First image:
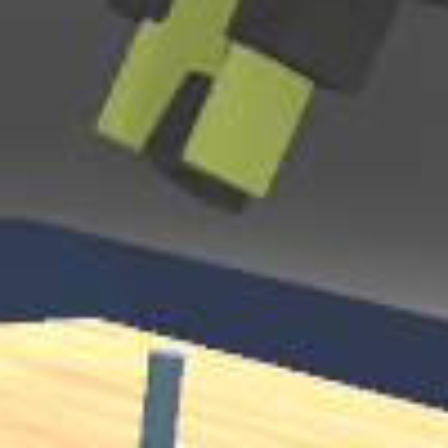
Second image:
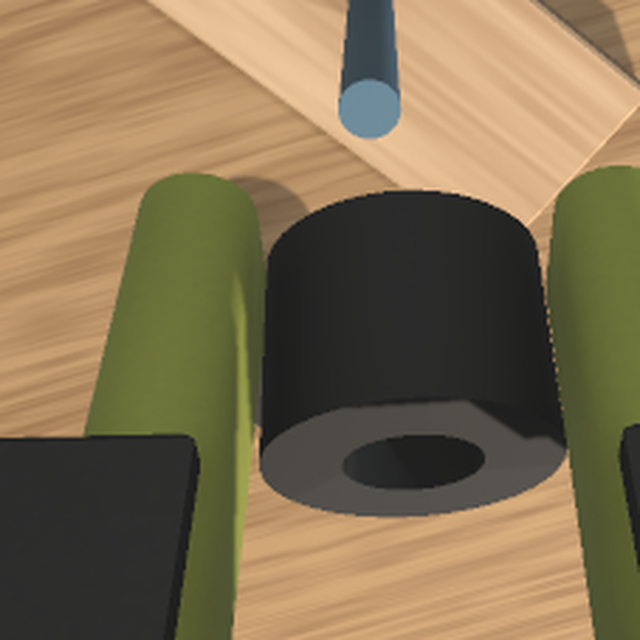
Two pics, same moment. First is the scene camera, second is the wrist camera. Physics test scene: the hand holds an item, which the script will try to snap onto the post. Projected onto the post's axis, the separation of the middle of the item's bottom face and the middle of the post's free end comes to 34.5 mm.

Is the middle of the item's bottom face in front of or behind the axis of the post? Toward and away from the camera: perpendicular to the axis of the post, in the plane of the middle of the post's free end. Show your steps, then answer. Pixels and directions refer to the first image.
The first image: leading end at (190, 181), post at (167, 351)
The second image: leading end at (403, 266), post at (369, 109)
Let g be the gap along the axis, d the offset away from the first image's camera, and s the offset to the right in the first image
s ≈ 1.0 mm
In the first image it looks 34.7 mm out along the axis: 0.98 g + 0.18 d = 34.7
In the second image it looks 3.2 mm across the axis (right is positive): 0.86 d - 0.5 s = 3.2
Solving: g = 34.6 mm, d = 4.3 mm
Final answer: Behind

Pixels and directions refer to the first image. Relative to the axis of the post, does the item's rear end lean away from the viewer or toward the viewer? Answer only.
Away

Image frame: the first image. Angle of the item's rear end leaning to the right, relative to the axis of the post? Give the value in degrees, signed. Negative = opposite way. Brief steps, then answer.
Leading end at (190, 181)
10 mm back along its center line: (215, 140)
If it were straight, that would be at (195, 132)
The difference has a component of 21.1 px to the right
At about 4.91 px/mm, that's 21.1 / 4.91 = 4.3 mm
Its rear end leans asin(4.3 / 10) = 25° that way, so its leading end points to the left
Final answer: 25
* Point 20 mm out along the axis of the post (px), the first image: (177, 255)
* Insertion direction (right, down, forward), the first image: [-0.10, 0.95, 0.31]
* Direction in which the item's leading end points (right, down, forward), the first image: [-0.52, 0.85, -0.02]
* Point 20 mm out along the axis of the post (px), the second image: (368, 173)
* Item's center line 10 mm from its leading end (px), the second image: (408, 367)
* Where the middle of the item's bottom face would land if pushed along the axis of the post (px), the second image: (395, 134)
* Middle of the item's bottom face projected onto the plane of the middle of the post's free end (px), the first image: (172, 348)
